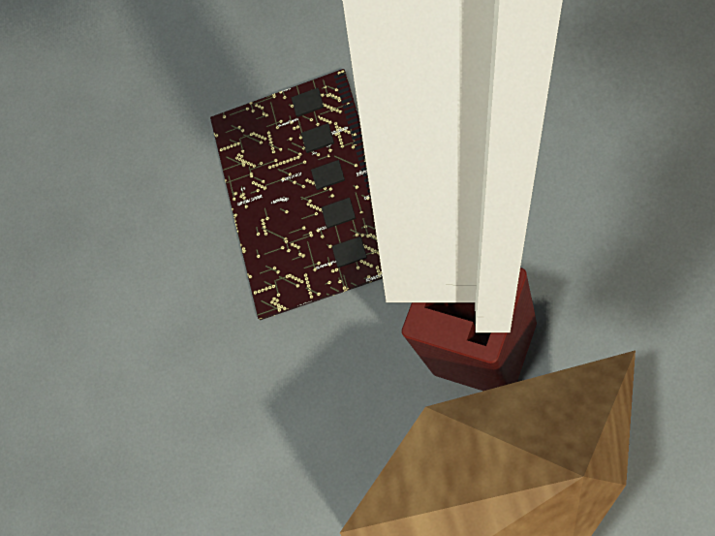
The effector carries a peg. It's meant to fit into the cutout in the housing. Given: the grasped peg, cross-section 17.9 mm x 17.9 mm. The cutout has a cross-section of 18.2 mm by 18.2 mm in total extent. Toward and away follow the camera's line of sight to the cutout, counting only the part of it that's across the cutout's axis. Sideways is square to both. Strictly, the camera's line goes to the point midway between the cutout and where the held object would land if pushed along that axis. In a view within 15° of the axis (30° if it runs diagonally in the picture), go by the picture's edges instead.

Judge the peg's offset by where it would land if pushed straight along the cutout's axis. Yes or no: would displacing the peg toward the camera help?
No
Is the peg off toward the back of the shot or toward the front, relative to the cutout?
Toward the front
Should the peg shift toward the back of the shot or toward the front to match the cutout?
Toward the back
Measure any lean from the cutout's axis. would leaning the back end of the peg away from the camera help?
no
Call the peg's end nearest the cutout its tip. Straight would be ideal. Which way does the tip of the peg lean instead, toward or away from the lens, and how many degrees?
Toward the lens, 5°
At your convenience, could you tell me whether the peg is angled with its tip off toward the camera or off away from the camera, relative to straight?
Toward
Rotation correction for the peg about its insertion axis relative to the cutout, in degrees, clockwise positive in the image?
+20
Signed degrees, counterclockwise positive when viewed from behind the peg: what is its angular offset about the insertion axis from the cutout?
+20
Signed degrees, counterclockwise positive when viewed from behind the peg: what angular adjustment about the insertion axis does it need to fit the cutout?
-20
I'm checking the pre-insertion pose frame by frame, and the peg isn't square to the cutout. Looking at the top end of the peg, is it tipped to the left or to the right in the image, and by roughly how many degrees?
To the right, about 12°
